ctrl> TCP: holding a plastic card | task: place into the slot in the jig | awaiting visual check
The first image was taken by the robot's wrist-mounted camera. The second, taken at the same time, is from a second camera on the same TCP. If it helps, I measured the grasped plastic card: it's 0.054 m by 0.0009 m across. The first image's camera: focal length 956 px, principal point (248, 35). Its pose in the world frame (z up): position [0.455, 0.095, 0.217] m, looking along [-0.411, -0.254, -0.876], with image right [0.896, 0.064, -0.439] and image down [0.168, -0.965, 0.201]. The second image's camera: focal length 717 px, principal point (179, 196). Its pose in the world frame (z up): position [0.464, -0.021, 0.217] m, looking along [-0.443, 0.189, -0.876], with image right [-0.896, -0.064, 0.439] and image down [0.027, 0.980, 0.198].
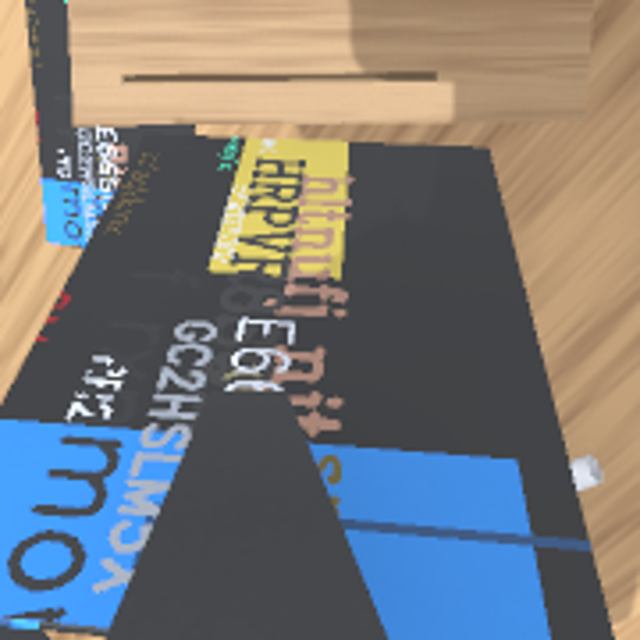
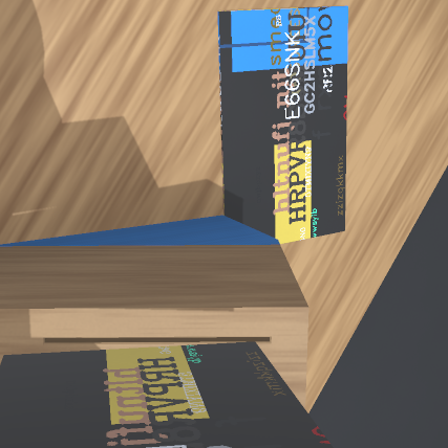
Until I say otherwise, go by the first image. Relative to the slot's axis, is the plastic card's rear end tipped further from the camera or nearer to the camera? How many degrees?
Further, 5°

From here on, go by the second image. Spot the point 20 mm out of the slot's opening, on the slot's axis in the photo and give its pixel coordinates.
(153, 379)

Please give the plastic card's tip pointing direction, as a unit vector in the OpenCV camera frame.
[-0.12, -0.11, 0.99]

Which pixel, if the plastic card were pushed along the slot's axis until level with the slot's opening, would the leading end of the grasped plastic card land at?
(137, 318)

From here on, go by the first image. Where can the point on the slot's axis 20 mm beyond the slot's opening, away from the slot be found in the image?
(284, 112)

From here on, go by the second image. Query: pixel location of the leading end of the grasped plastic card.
(132, 349)

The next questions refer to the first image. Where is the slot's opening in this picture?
(279, 78)

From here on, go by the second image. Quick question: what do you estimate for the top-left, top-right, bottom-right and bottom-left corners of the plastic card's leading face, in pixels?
(10, 354), (248, 341), (248, 345), (10, 358)

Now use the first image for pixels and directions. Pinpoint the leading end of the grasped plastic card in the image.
(313, 142)

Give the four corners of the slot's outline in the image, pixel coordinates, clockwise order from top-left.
(129, 76), (429, 73), (429, 80), (130, 82)

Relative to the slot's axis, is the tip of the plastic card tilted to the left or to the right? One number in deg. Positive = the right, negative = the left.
+8

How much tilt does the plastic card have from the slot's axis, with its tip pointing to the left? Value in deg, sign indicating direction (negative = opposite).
-8

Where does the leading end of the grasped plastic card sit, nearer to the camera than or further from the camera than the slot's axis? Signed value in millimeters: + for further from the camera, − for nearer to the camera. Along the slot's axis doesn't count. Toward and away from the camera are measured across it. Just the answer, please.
+6.4

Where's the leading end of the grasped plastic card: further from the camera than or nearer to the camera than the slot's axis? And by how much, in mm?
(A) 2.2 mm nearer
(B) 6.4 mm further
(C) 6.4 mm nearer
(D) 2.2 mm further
B

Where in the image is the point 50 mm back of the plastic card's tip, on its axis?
(285, 341)

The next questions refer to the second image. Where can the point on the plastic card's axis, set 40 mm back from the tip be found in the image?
(146, 429)

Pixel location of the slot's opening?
(157, 340)

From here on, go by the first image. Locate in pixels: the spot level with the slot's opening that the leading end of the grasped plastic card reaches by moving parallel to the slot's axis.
(306, 109)

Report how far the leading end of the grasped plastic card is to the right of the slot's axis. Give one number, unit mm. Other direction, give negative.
+3.7

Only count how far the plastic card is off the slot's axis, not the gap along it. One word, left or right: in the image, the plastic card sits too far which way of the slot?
right

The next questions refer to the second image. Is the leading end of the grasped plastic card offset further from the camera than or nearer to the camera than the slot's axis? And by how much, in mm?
Nearer, 5.1 mm

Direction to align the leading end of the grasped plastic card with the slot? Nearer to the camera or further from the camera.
Further

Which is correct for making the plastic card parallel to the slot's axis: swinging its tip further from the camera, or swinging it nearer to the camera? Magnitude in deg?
Nearer, 7°

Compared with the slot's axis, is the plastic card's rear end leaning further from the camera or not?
No
